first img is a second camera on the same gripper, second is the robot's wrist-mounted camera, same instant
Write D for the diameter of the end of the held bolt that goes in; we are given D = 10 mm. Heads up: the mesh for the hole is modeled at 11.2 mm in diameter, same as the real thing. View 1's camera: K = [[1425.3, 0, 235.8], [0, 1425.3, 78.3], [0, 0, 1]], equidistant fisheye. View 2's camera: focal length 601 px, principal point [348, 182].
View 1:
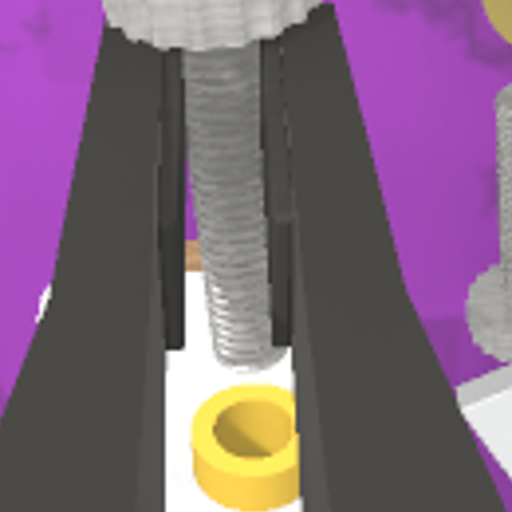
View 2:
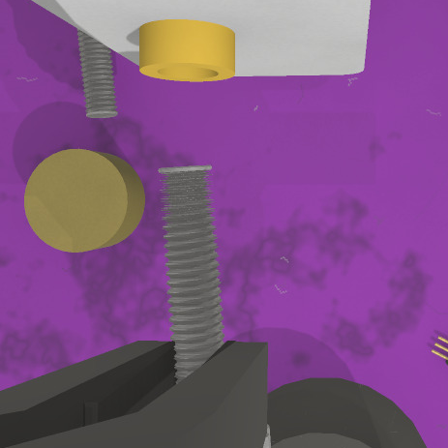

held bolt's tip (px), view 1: [251, 348]
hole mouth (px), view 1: [253, 428]
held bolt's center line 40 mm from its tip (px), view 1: [222, 80]
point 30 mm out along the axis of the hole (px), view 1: [247, 265]
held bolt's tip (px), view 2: [185, 166]
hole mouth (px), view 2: [188, 72]
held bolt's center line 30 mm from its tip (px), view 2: [197, 327]
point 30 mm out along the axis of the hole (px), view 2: [189, 231]
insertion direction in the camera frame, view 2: [-0.01, -1.00, 0.02]
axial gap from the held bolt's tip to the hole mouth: 17.9 mm
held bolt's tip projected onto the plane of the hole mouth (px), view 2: [184, 70]
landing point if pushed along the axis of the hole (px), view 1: [254, 441]
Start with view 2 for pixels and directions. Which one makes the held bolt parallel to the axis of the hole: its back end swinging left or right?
left
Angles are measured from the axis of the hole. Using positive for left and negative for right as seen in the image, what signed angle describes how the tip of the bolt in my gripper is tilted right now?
4°
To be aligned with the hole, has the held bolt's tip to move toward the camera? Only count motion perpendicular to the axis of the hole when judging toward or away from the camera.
no
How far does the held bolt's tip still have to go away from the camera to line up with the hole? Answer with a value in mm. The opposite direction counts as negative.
2.2
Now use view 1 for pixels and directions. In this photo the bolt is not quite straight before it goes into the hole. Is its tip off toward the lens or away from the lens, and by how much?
Toward the lens, 3°
